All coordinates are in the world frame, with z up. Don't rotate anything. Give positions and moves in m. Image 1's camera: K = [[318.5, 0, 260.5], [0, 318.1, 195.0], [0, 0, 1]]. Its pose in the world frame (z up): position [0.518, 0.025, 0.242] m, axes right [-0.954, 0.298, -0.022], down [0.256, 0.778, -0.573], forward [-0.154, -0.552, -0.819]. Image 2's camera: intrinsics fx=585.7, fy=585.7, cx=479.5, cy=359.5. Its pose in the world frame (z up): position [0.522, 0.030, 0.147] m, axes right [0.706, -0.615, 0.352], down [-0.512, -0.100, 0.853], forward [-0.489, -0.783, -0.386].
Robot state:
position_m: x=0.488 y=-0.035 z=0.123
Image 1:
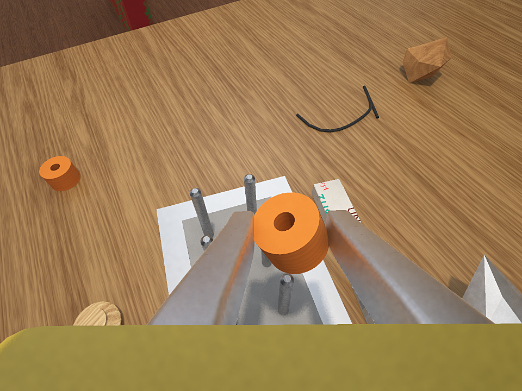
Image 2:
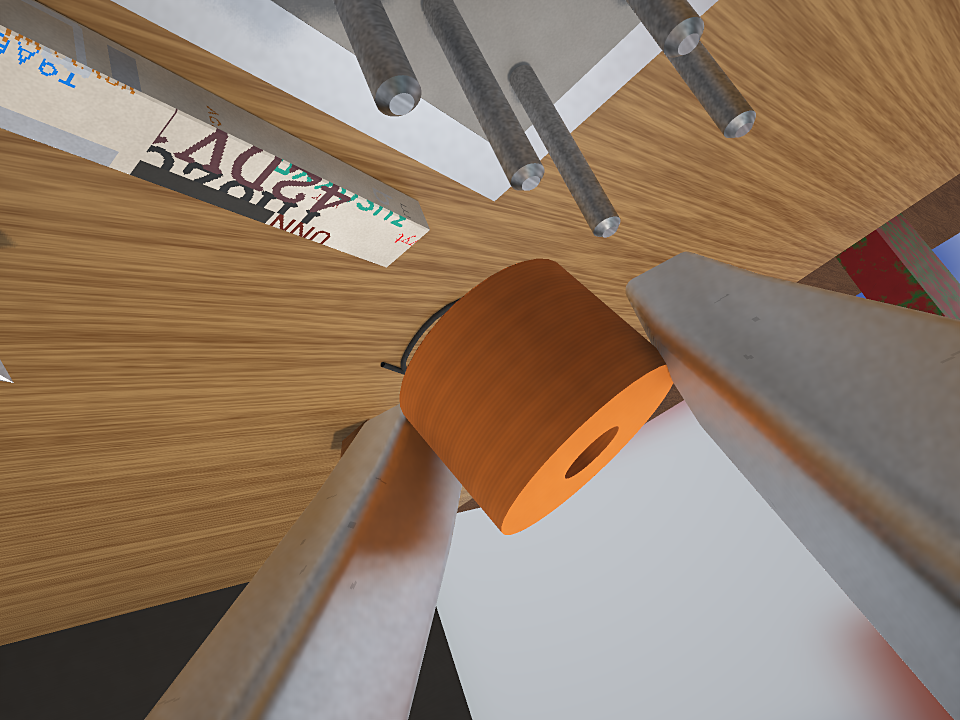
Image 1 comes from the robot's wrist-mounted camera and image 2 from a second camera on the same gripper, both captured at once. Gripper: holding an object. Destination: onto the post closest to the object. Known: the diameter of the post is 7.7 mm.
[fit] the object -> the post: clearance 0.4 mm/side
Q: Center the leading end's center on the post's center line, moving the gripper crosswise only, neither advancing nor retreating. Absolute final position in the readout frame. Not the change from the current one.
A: x=0.490 y=-0.037 z=0.123
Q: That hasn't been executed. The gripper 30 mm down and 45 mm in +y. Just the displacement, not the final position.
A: x=0.000 y=0.045 z=-0.030
